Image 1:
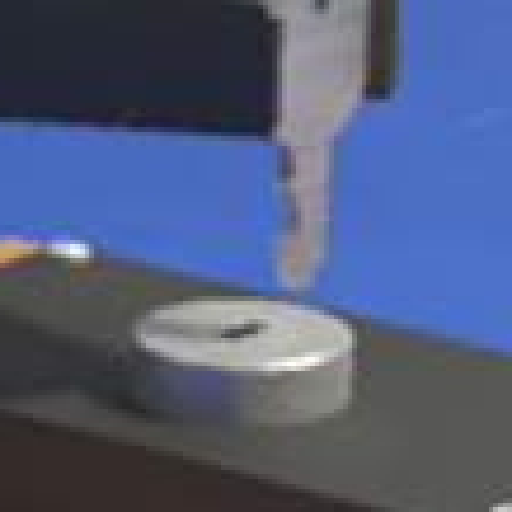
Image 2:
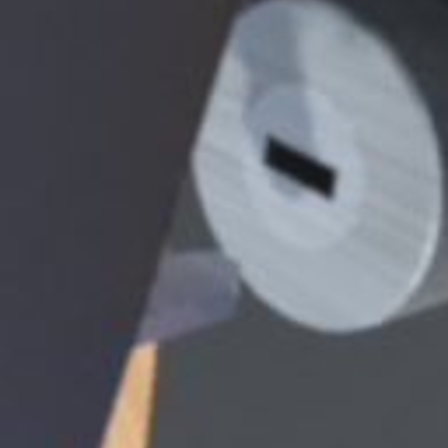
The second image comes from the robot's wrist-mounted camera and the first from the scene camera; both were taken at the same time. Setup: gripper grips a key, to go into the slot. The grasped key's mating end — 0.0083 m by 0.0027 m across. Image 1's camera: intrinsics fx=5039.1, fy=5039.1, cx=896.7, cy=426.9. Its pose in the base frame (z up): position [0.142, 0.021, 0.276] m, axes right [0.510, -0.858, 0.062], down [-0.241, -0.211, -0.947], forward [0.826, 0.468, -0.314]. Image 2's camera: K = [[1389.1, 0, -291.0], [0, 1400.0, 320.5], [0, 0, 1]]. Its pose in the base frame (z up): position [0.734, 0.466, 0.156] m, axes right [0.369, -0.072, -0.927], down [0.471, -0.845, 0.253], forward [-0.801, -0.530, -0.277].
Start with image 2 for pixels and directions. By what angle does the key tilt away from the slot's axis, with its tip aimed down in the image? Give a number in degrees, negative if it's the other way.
-1
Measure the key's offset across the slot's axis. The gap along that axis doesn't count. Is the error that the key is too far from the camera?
Yes
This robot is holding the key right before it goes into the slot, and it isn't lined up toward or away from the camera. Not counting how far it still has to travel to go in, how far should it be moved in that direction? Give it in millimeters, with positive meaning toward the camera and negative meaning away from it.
+2.9 mm
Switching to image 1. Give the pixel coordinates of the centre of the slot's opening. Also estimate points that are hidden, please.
(242, 331)
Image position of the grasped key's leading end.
(295, 285)
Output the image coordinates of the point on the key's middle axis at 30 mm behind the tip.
(305, 64)
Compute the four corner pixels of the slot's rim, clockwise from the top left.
(213, 336), (252, 322), (271, 326), (231, 341)
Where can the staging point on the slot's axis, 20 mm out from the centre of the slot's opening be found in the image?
(245, 186)
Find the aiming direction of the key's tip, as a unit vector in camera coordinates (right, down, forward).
[-0.08, 0.95, 0.31]
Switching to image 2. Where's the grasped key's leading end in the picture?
(229, 270)
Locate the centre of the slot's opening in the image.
(299, 167)
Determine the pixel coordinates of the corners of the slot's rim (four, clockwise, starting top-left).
(267, 133), (339, 170), (333, 203), (262, 164)
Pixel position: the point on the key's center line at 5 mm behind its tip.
(181, 286)
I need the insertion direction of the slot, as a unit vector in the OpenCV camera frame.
[0.93, -0.25, 0.28]
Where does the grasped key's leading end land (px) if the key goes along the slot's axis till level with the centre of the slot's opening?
(300, 249)
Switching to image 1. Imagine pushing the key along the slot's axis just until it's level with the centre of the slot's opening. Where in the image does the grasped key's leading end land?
(293, 340)
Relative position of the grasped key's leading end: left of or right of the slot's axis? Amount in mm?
Right, 6.8 mm
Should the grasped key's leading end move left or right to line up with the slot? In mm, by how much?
Left, 6.8 mm
